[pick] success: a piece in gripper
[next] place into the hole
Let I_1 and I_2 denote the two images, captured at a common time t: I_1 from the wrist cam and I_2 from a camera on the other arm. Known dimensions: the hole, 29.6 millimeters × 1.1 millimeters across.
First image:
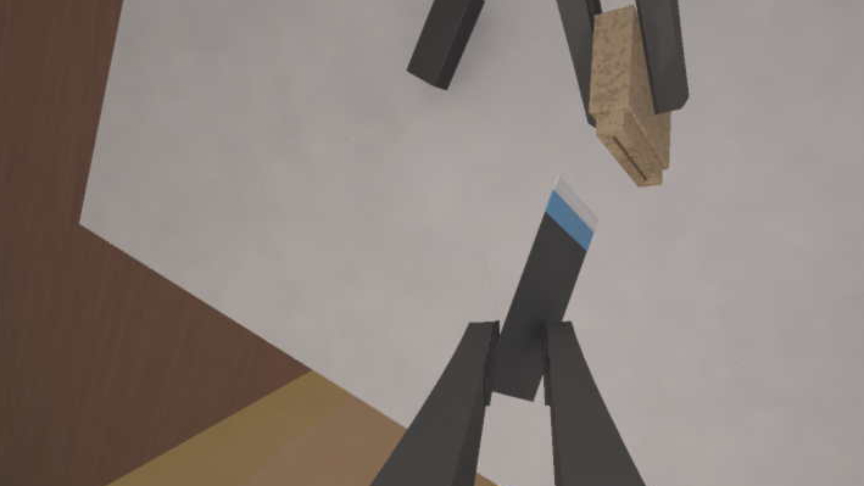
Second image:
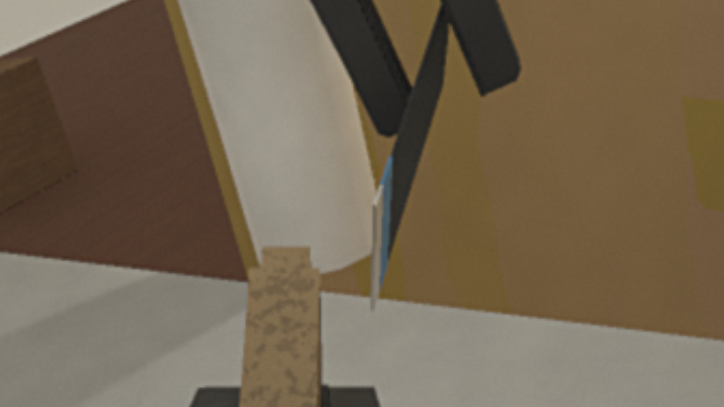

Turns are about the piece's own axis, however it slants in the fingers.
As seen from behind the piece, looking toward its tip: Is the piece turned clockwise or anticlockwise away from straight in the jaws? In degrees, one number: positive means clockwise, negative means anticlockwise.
-28

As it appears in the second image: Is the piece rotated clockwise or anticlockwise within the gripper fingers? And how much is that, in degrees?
28 degrees clockwise

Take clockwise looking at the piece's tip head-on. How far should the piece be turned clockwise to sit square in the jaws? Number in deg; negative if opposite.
-28

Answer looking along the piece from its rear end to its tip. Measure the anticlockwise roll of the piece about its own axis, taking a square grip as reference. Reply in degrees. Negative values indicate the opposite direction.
+28
